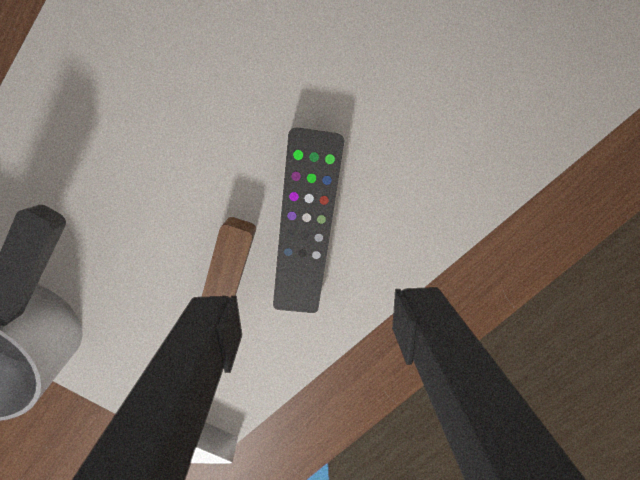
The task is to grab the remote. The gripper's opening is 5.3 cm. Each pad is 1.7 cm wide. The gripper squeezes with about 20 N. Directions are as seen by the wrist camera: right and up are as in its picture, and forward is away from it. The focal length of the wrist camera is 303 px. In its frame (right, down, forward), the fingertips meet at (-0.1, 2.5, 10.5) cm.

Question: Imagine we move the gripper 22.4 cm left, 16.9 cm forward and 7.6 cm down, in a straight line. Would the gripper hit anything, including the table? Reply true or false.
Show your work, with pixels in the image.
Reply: Path of the gripper's tip: (316, 312) to (70, 351)
Height above the table: 16.4 cm to 2.8 cm
After 23.8 cm, a finger hits the pan at (33, 363).
Answer: true

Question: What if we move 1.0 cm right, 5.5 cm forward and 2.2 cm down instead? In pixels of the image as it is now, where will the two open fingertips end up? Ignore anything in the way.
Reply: (286, 330) and (387, 326)

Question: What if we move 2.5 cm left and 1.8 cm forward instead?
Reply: (189, 304) and (320, 298)
